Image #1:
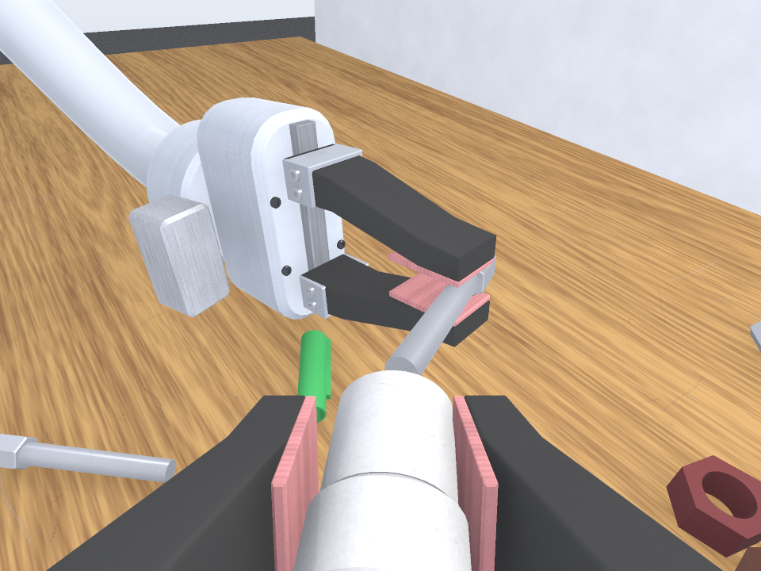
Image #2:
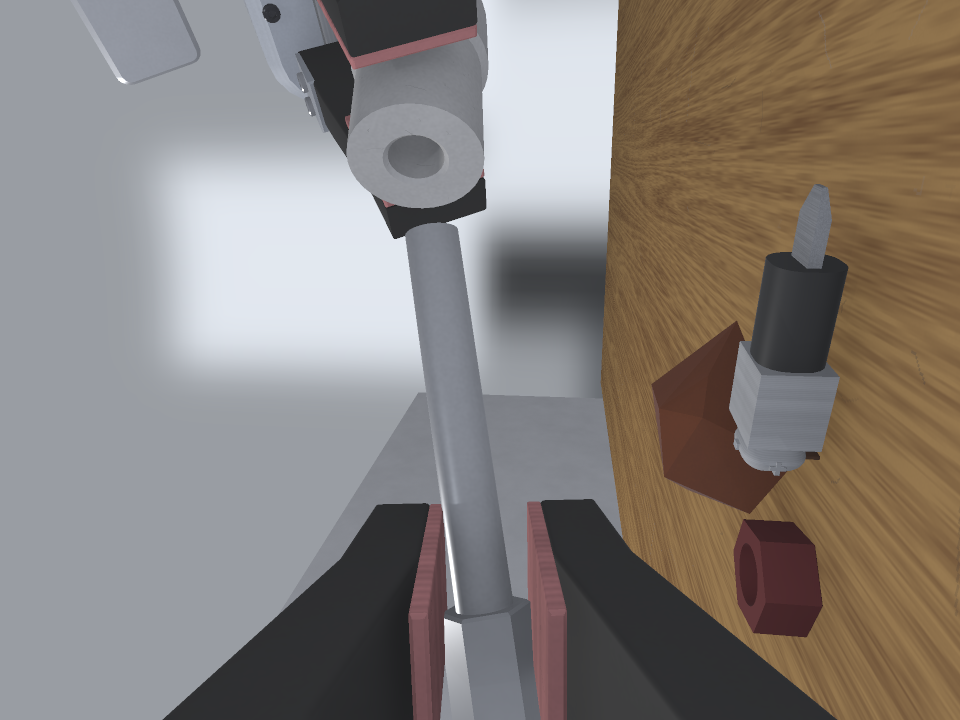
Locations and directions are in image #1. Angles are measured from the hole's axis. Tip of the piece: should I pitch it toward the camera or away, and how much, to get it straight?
Away, 6.0°

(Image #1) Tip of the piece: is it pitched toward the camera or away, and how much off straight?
Toward, 6.0°

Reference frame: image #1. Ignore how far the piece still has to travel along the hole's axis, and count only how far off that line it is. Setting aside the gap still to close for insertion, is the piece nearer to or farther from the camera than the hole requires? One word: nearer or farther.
farther

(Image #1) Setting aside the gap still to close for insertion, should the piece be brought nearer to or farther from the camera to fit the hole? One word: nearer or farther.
nearer

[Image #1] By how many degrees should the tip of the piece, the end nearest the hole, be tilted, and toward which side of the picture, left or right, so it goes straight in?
19.8° to the right

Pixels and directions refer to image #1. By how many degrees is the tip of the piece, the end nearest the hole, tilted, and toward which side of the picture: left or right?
19.8° to the left

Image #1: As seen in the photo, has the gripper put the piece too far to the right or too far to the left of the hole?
It has put it too far to the right.

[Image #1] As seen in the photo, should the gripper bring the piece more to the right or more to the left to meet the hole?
It should bring it more to the left.
